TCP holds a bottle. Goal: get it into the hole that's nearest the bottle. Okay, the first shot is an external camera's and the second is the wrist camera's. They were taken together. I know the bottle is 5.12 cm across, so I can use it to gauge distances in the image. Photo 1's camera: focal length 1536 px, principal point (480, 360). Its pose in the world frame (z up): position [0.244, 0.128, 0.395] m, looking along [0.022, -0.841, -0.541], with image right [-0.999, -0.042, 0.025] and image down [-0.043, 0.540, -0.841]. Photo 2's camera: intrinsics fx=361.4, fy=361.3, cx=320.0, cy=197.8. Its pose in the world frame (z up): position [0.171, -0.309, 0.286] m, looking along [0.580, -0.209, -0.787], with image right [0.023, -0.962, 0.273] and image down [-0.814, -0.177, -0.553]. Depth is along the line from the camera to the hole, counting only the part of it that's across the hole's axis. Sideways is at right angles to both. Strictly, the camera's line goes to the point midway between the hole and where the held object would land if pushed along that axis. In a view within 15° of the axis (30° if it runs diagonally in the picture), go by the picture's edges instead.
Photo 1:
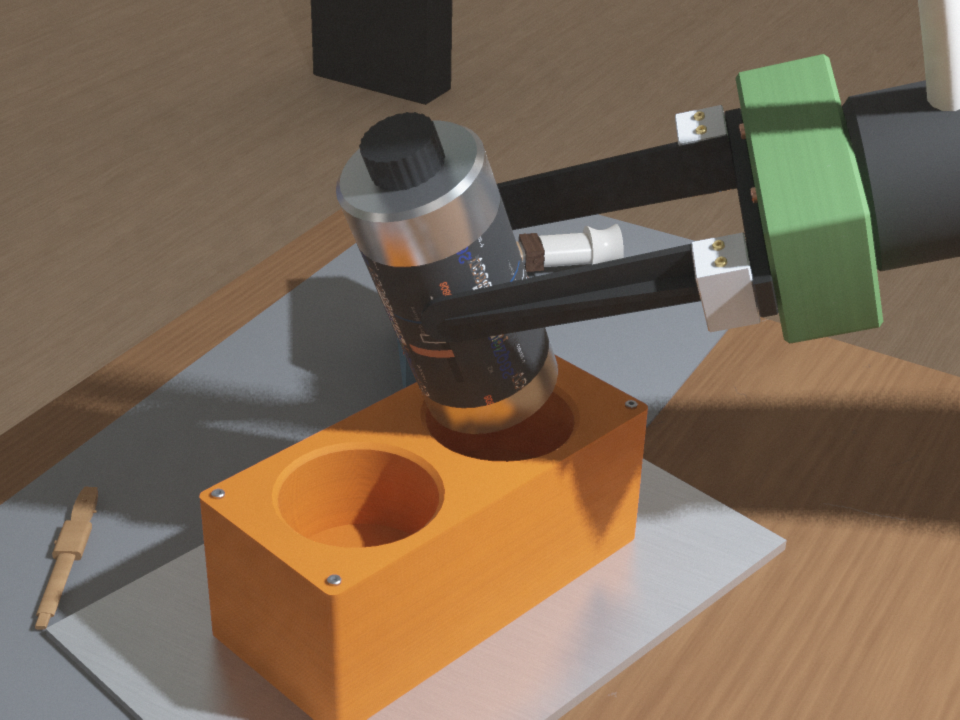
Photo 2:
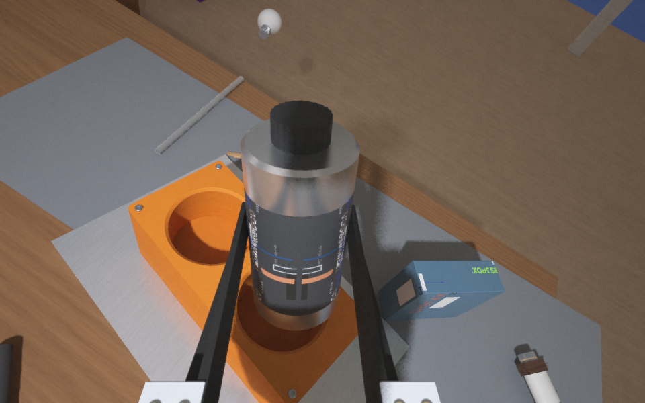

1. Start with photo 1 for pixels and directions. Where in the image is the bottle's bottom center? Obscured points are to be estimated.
(492, 385)
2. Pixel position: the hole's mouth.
(500, 414)
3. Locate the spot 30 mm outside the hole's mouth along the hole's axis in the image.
(502, 346)
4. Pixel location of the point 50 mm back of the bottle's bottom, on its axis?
(455, 290)
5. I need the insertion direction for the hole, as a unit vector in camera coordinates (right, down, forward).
[-0.02, 0.84, 0.54]
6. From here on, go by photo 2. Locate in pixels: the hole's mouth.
(283, 303)
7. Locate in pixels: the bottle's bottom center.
(296, 294)
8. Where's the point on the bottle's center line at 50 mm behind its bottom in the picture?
(298, 235)
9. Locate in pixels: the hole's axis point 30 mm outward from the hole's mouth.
(293, 285)
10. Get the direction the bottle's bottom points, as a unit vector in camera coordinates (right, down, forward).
[-0.06, 0.78, 0.62]
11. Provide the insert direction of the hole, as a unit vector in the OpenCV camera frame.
[-0.27, 0.55, 0.79]
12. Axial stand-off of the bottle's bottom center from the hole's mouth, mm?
8.4 mm
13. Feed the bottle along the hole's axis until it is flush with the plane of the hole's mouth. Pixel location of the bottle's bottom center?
(293, 299)
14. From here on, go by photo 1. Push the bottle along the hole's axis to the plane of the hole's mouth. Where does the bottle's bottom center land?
(492, 404)
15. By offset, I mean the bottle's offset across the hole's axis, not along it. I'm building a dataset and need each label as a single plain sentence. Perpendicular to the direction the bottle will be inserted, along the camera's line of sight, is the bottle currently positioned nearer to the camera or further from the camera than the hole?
It is positioned further from the camera.
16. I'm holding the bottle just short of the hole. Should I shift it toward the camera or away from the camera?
I should shift it toward the camera.
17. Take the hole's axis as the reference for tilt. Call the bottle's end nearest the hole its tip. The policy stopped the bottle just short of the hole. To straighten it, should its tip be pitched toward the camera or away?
Its tip should be pitched toward the camera.
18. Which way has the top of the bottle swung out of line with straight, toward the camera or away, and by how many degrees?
Toward the camera, 12°
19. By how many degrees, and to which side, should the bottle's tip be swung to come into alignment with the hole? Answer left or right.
16 degrees, left
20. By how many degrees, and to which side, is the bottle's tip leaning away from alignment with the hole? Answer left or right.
16 degrees, right
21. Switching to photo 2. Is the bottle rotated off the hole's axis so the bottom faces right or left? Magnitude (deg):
right, 18 degrees
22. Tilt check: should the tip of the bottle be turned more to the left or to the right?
left
